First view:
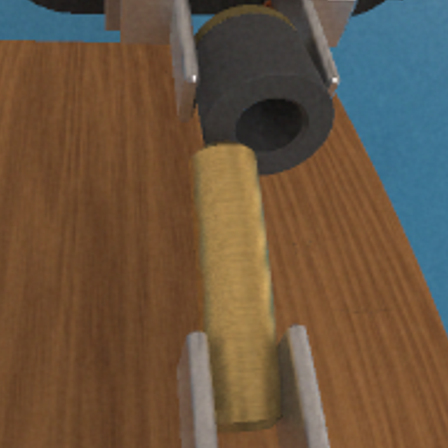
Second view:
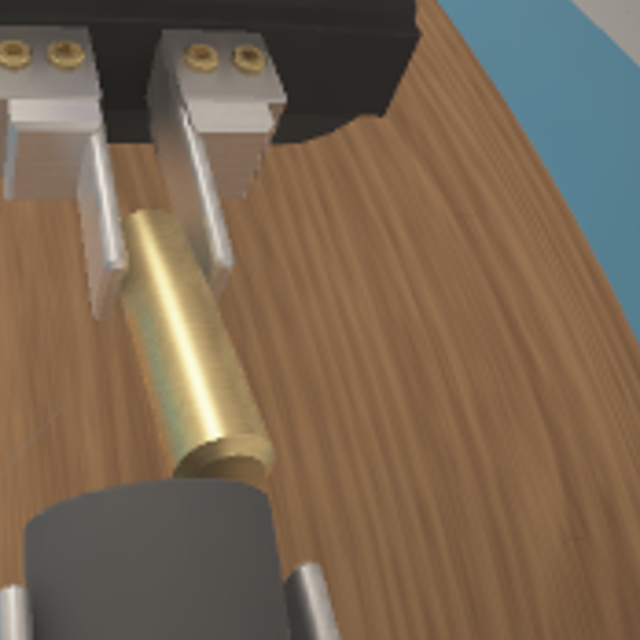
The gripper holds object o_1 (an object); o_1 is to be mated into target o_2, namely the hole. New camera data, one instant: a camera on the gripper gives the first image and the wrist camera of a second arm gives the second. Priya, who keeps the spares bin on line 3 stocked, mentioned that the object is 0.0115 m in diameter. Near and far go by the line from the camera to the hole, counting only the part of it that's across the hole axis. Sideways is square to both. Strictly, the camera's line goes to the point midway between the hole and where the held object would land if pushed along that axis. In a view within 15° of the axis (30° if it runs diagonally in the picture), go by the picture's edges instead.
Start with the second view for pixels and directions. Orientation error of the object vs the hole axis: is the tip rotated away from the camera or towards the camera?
towards

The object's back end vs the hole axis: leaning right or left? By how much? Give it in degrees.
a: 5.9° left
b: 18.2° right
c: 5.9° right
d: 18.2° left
a

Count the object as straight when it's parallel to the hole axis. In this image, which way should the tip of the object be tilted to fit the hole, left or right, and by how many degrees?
Left, 5.9 degrees

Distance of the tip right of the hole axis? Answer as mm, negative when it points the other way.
9

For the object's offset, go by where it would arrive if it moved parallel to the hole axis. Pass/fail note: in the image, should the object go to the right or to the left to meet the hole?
To the left

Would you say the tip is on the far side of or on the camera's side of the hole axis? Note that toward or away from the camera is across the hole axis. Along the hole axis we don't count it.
far side

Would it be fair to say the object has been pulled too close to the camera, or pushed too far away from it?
pushed
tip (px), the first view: (221, 152)
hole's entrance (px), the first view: (270, 129)
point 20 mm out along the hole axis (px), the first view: (297, 215)
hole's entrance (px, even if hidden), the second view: (146, 520)
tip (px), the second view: (227, 481)
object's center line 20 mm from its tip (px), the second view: (186, 356)
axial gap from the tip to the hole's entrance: 4 mm
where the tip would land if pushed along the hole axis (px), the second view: (232, 519)
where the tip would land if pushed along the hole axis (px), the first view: (217, 136)

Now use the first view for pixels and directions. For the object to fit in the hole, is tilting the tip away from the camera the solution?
Yes

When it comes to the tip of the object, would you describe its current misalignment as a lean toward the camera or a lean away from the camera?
Toward
